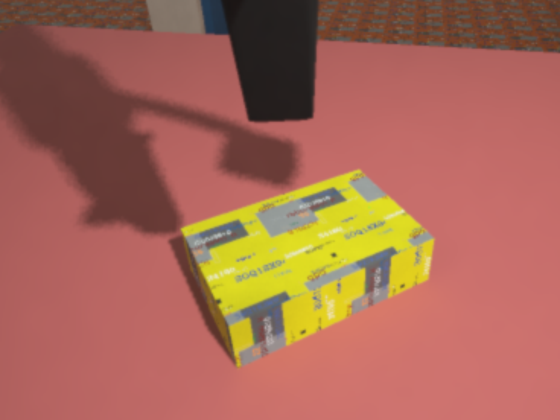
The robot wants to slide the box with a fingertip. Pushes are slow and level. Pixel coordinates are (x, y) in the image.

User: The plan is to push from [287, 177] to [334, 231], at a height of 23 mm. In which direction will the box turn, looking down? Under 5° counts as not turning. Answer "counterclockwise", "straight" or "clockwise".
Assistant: clockwise
